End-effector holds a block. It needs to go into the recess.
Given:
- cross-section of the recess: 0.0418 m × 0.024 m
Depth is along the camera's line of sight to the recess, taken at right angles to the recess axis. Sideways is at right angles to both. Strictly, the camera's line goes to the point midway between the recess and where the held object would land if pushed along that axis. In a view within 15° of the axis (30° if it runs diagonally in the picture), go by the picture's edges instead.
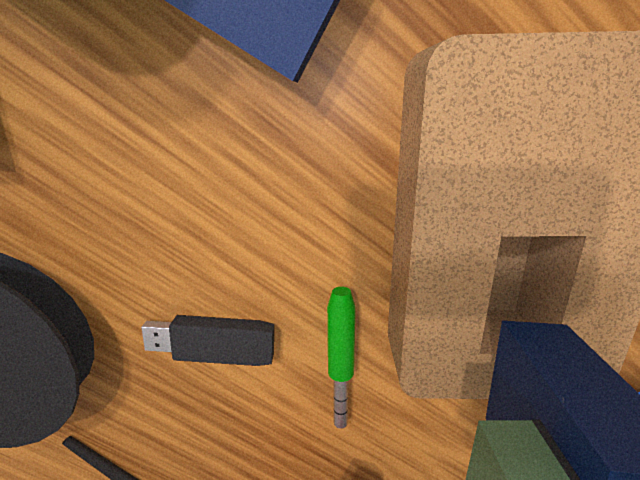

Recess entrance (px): x=529, y=299
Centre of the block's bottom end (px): x=523, y=373
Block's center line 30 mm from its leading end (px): x=577, y=456
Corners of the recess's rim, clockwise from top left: x=501, y=236, x=586, y=235, x=553, y=354, x=479, y=354
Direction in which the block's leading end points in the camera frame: [0.12, -0.29, 0.95]
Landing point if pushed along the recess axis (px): x=512, y=357

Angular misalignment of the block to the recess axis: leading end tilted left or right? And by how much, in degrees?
Right, 0.7 degrees

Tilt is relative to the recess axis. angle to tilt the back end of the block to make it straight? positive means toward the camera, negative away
-7.8°

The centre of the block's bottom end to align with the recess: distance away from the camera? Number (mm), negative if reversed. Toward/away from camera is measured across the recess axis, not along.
-16

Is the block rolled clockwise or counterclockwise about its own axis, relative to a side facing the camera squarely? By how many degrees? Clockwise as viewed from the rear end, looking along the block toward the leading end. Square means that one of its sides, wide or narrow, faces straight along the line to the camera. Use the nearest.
Clockwise, 35.8 degrees

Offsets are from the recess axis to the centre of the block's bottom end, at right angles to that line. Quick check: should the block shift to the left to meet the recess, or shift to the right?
It should shift to the right.

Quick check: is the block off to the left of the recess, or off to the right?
It's off to the left.
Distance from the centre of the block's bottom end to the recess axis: 22 mm
